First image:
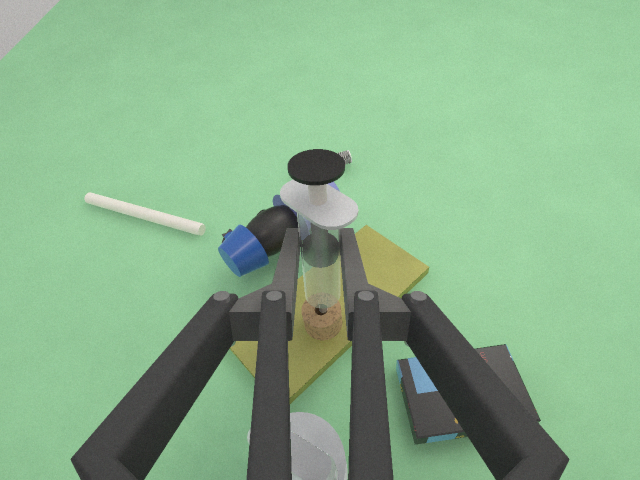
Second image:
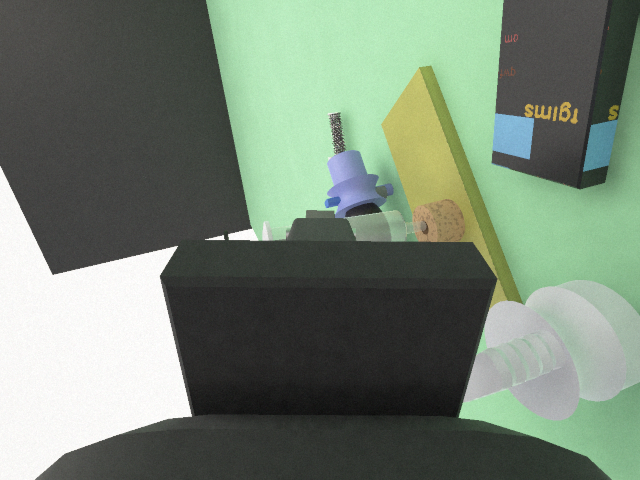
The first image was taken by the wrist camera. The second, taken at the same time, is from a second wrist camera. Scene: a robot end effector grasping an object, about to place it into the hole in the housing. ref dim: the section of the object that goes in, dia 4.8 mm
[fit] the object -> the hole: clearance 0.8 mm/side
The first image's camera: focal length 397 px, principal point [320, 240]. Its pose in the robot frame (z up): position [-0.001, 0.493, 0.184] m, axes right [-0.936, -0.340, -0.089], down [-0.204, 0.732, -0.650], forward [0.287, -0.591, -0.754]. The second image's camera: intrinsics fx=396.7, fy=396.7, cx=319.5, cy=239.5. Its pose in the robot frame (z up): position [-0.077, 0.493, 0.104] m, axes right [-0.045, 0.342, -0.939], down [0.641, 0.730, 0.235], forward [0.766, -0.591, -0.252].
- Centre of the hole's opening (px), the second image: [424, 227]
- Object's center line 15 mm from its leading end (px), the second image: [391, 230]
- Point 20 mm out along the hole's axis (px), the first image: [317, 285]
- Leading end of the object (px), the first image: [323, 309]
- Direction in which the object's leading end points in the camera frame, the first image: [0.04, 0.71, 0.70]
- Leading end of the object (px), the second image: [424, 225]
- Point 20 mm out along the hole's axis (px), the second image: [381, 238]
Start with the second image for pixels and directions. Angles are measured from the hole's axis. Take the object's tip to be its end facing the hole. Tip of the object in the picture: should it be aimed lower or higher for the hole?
higher
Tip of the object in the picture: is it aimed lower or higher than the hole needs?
lower
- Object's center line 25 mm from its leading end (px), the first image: [321, 275]
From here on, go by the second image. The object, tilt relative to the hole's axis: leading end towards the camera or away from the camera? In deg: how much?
2° towards
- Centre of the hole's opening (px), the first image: [321, 309]
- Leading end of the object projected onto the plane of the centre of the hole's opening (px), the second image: [424, 225]
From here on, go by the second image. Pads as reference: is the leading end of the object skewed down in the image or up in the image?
Up
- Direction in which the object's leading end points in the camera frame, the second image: [0.97, -0.15, 0.21]
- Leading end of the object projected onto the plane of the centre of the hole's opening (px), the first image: [323, 309]
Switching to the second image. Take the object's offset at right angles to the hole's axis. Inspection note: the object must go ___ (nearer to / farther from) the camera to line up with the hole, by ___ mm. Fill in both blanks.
Farther from, 0.9 mm
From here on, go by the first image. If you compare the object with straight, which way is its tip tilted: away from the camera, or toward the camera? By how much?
Toward the camera, 4 degrees
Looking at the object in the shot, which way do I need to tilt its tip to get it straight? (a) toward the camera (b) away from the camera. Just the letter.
b
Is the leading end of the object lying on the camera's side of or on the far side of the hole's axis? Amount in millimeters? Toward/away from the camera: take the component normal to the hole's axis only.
0.4 mm to the camera's side
